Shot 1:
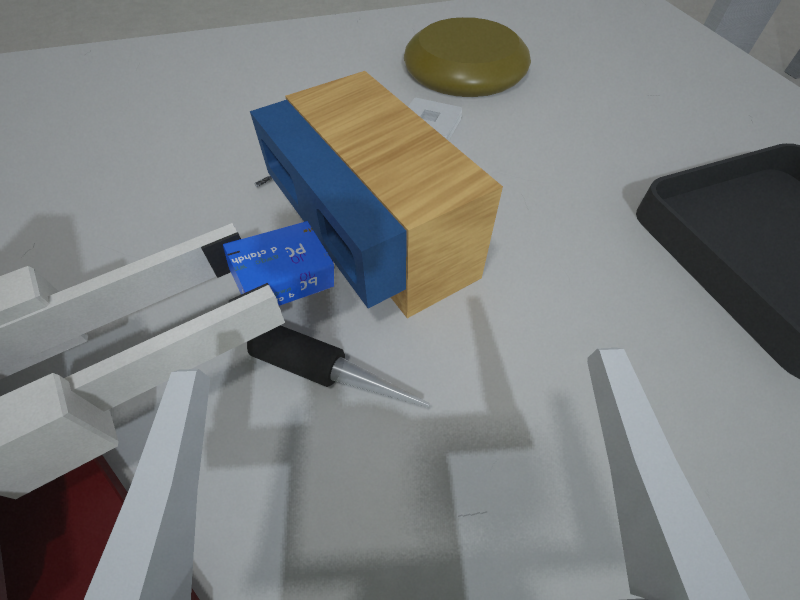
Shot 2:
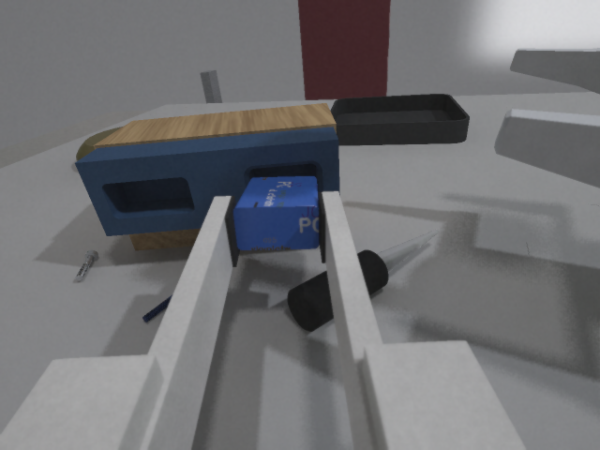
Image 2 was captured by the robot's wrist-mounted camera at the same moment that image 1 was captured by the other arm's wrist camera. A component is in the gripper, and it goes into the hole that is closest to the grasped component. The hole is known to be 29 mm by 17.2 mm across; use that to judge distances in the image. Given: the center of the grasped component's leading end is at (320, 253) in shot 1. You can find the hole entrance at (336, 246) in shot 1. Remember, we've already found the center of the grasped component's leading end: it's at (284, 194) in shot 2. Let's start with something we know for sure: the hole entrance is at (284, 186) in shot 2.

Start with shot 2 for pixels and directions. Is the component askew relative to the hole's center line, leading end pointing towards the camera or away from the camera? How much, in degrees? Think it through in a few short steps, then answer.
If it were straight, the component would be seen about 26° from end-on
It's seen about 19° from end-on
Its tail end leans 26 - 19 = 7° towards the camera, so its leading end points away from the camera
=> away, 7°

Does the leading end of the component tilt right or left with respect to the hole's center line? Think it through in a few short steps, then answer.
Leading end at (284, 194)
30 mm back along its center line: (277, 223)
If it were straight, that would be at (283, 233)
The difference has a component of 5.4 px left
At about 3.03 px/mm, that's 5.4 / 3.03 = 1.8 mm
Its tail end leans asin(1.8 / 30) = 3° that way, so its leading end points right
=> right

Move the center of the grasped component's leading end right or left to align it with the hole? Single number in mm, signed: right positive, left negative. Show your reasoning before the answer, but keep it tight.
Leading end at (284, 194), hole at (284, 186)
Gap along the axis ≈ 7.6 mm
Pushed straight in, it lands at (284, 186)
Its miss has a component of 0.1 px left
Scale that way ≈ 2.35 px/mm
Offset = 0.1 / 2.35 = 0.0 mm
=> 0.0

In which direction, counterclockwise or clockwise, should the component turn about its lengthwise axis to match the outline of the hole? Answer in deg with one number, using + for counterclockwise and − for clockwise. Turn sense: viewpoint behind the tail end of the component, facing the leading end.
3
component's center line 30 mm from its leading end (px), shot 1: (247, 276)
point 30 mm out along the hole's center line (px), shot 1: (269, 277)
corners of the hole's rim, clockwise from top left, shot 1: (317, 210), (351, 254), (355, 282), (323, 239)
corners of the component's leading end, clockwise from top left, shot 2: (249, 177), (316, 175), (317, 211), (253, 212)
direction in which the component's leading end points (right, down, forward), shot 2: [0.03, -0.40, 0.92]
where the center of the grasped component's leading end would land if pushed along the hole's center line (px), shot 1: (336, 246)
